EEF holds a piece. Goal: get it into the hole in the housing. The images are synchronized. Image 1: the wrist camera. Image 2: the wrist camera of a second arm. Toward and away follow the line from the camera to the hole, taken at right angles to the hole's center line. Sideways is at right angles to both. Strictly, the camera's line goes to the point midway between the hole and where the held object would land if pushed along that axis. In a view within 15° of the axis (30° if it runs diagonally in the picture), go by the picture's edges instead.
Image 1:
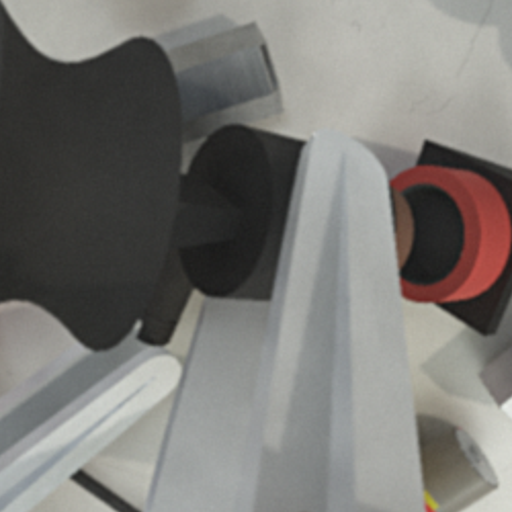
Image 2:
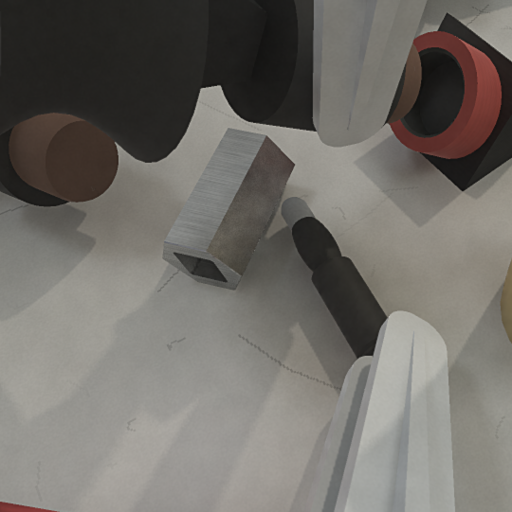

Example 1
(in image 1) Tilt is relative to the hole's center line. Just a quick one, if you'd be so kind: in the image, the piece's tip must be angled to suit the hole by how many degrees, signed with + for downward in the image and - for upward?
-6°
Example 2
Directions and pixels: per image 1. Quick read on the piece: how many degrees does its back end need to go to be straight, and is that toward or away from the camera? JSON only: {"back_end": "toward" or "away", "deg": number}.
{"back_end": "toward", "deg": 4}
